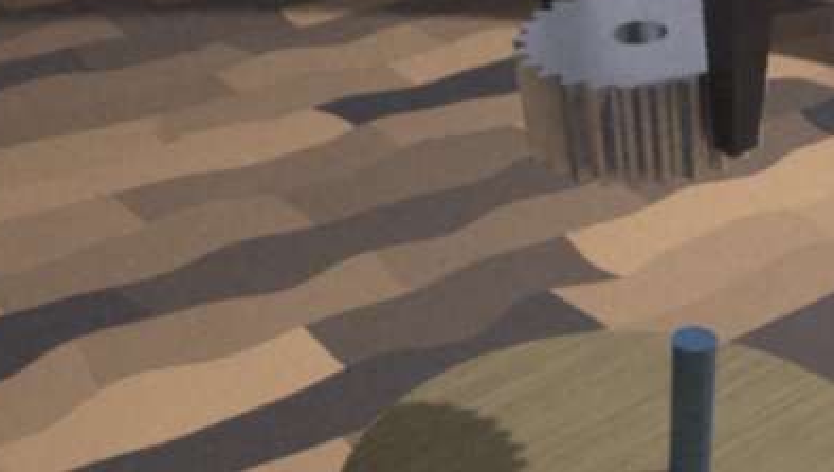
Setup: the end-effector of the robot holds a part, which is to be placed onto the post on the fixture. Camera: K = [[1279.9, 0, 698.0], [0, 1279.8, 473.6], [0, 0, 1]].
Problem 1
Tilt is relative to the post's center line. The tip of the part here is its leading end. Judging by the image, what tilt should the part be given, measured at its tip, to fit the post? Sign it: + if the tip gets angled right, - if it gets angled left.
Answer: -4.8°
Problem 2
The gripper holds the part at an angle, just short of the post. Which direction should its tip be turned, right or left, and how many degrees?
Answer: Left, 4.8 degrees
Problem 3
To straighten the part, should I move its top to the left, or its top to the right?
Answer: Top to the right
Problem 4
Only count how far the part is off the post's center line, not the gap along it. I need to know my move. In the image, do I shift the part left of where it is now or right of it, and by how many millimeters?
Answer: Right of it, 8.5 mm
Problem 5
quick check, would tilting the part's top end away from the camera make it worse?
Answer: no
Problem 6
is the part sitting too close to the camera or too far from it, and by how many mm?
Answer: too far from the camera, 11.0 mm
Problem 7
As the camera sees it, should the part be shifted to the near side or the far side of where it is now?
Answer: the near side
